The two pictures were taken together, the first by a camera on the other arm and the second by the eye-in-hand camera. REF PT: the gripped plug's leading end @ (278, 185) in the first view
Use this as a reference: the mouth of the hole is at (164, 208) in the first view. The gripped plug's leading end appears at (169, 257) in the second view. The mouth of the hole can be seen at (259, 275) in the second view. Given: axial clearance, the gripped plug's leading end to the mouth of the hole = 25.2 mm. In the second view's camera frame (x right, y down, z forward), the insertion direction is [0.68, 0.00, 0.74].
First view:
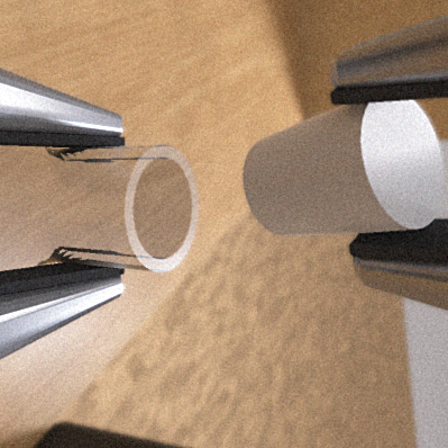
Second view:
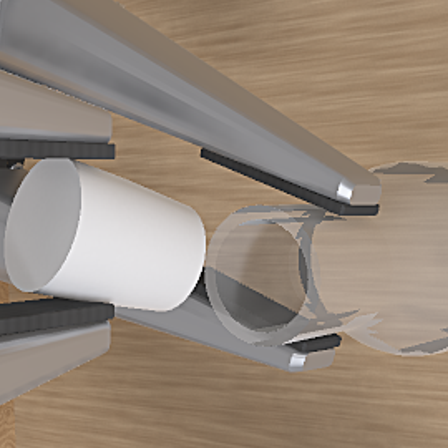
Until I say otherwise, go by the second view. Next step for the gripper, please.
Tilt the gripped plug's back end 16° down in the image and 10° closer to the camera, pivoting on its leading end. Shift the gripped plug 4.7 mm down in the image and 0.9 mm farther from the camera. Then guide it straight in.
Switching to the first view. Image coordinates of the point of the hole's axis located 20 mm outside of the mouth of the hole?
(255, 211)
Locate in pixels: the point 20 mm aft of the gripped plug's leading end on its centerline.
(379, 163)
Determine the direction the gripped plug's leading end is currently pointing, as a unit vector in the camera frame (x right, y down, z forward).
[-0.59, 0.18, 0.78]
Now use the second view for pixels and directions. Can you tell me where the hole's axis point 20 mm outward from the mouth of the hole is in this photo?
(188, 284)
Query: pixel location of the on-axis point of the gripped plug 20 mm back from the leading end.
(65, 228)
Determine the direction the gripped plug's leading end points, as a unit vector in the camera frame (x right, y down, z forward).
[0.79, 0.25, 0.56]
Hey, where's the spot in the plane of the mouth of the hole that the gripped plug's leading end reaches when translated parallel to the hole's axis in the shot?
(261, 249)
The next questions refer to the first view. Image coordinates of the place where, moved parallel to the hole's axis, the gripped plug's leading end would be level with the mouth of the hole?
(160, 184)
